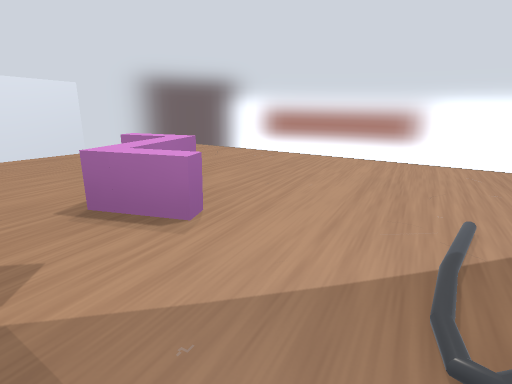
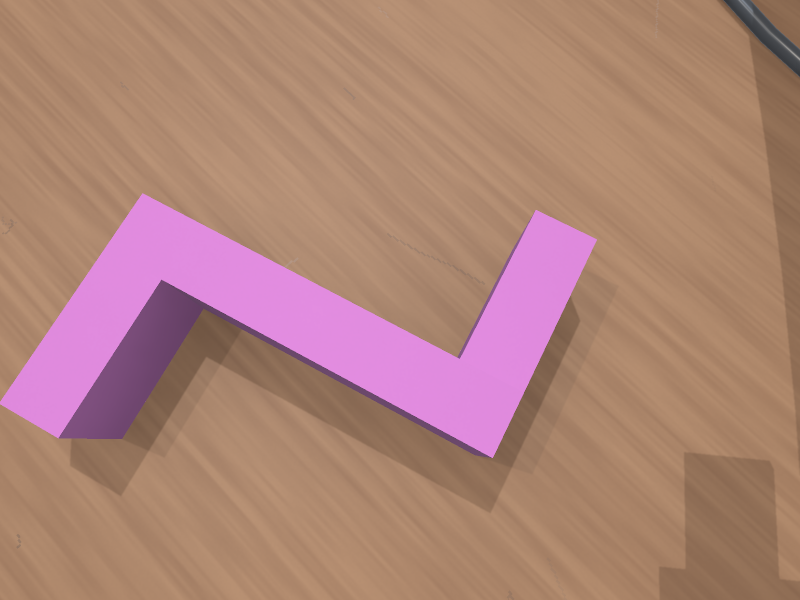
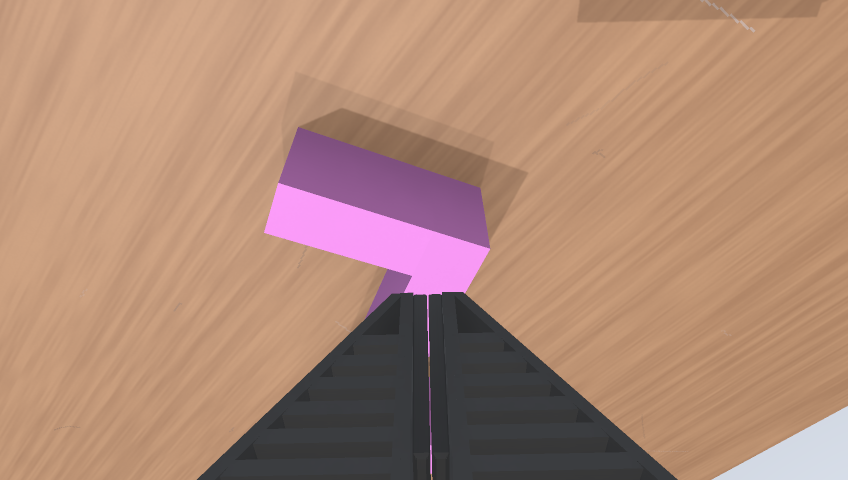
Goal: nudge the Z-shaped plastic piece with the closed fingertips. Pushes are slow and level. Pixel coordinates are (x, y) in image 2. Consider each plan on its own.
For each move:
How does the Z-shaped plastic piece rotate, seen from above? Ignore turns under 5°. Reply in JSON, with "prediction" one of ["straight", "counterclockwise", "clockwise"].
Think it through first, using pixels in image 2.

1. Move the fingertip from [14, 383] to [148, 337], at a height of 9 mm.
Center of mass: [317, 330]
Looking along the push, its line passes 17 mm left of the center of mass.
The fingertip meets that side 48° from head-on, so it slides along it, and the force ends up near the center of mass.
Answer: {"prediction": "straight"}

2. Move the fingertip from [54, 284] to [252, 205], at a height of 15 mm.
Center of mass: [317, 330]
Looking along the push, its line passes 45 mm left of the center of mass.
Pushing on the left turns it clockwise.
Answer: {"prediction": "clockwise"}

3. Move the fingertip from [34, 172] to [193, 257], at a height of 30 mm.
Center of mass: [317, 330]
Looking along the push, its line passes 1 mm left of the center of mass.
That leaves almost no lever to turn it.
Answer: {"prediction": "straight"}
